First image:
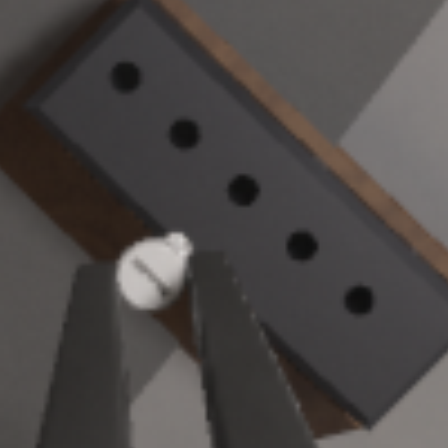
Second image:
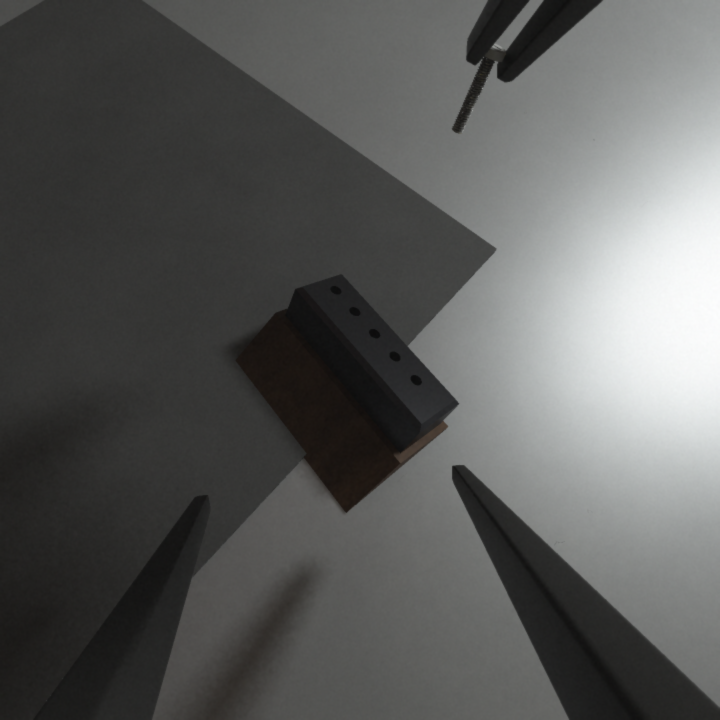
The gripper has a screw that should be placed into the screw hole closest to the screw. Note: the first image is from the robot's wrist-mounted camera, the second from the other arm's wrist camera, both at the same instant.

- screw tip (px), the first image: [174, 247]
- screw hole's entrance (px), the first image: [184, 134]
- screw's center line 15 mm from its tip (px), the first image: [156, 270]
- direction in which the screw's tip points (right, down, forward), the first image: [0.04, 0.11, 0.99]
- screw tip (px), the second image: [456, 131]
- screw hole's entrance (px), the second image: [354, 311]
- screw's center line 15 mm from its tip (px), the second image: [486, 65]
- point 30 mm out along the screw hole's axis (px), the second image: [389, 246]
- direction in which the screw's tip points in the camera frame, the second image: [-0.31, 0.64, 0.70]
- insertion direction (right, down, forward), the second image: [-0.38, 0.59, 0.71]
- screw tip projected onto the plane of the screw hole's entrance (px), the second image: [355, 318]
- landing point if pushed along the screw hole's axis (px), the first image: [188, 158]
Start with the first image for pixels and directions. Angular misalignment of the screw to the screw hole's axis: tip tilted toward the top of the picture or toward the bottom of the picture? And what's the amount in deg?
down, 3°
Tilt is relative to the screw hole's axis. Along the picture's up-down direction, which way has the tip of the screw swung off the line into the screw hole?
Downward
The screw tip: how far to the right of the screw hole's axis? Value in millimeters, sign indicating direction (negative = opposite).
0
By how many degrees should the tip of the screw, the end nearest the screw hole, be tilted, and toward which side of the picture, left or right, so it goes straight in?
4° to the left
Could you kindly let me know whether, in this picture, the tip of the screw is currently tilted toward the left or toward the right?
The tip is tilted toward the right.
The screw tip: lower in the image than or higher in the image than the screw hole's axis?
lower
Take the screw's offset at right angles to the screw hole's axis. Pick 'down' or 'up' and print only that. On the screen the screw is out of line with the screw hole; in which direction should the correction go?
up
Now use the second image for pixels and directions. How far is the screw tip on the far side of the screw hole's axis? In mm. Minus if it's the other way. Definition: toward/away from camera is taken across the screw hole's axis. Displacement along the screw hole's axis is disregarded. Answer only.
-3
